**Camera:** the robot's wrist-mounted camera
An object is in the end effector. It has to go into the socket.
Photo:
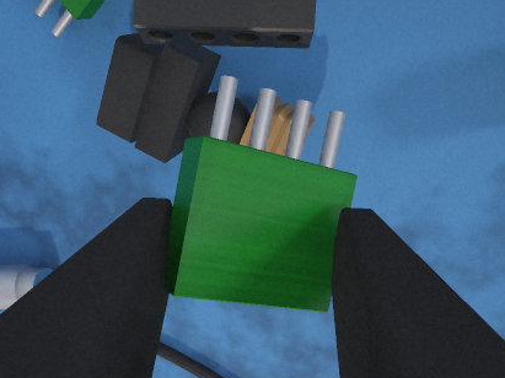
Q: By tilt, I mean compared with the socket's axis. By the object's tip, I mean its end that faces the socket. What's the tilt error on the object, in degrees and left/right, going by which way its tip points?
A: 8° right
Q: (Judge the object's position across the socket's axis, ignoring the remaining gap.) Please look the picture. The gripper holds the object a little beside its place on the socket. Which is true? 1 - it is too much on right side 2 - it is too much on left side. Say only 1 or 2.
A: 1
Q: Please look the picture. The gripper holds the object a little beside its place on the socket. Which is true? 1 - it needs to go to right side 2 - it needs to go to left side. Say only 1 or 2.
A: 2
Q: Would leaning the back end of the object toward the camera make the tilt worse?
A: No
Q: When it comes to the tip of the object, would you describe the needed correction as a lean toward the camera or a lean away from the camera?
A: Away
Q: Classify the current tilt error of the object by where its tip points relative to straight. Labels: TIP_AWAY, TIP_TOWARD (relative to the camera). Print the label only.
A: TIP_TOWARD
